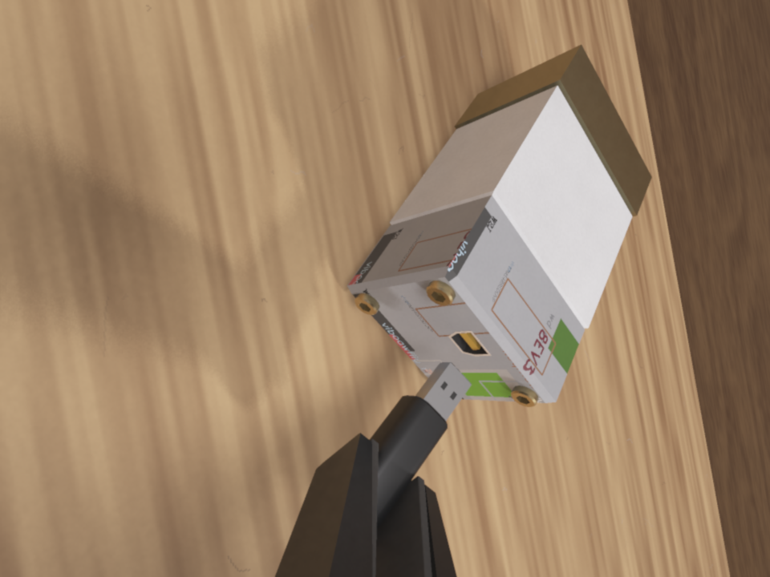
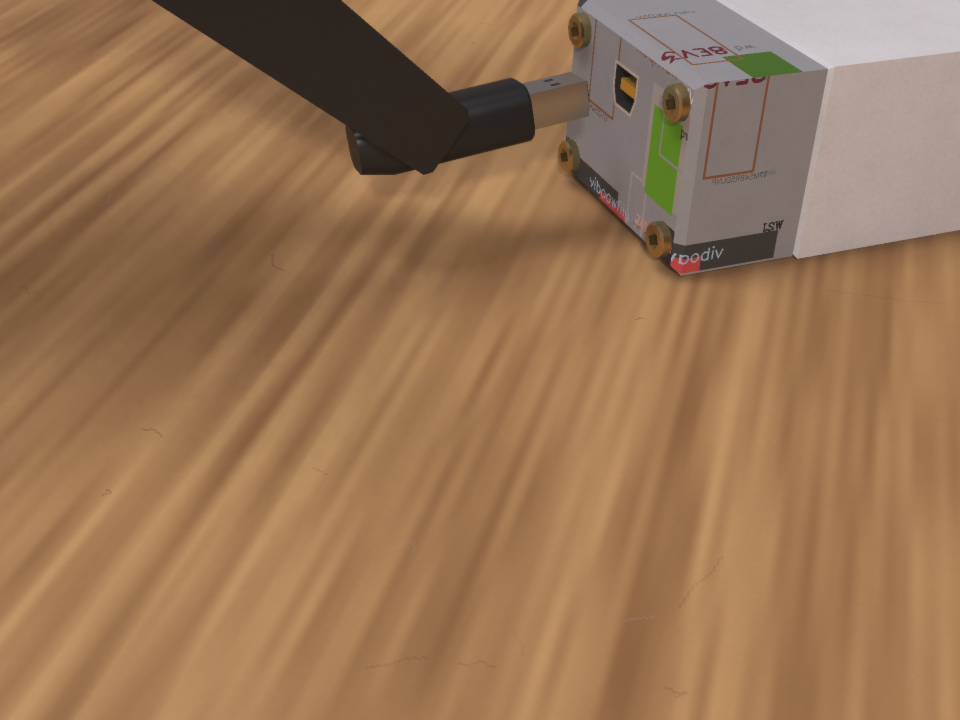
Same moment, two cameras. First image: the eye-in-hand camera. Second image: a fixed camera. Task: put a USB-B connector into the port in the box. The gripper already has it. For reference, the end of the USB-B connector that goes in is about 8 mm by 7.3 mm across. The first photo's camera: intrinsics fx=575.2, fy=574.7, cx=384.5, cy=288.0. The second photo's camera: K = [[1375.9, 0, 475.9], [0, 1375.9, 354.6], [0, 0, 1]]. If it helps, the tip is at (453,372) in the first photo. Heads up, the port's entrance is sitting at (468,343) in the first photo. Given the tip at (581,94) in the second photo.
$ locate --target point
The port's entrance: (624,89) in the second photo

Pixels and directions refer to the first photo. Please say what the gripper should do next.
Tilt the USB-B connector's rear end 8 degrees to the right and 5 degrees toward the viewer, pivoting on its tip. Twist it 9 degrees clockwise, as seen from its rear end. Then push it straight in.
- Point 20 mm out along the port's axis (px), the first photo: (434,408)
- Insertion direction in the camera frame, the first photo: [0.48, -0.72, 0.51]
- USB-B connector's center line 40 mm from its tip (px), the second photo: (382,143)
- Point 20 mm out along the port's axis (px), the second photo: (530,100)
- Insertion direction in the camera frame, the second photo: [0.92, -0.17, 0.34]
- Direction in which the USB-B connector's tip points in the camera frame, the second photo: [0.94, -0.27, 0.22]
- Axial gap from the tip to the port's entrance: 9.3 mm
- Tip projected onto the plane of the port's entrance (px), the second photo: (624,89)
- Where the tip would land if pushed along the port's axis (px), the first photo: (468,343)
